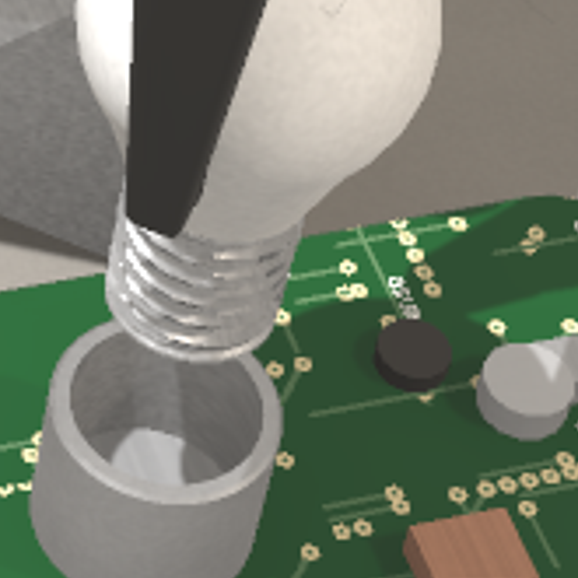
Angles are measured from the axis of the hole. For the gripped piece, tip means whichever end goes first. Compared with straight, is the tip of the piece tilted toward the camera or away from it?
The tip is tilted 5° toward the camera.

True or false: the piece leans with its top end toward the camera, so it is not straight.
False

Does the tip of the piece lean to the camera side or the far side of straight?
It leans to the camera side, by 5°.
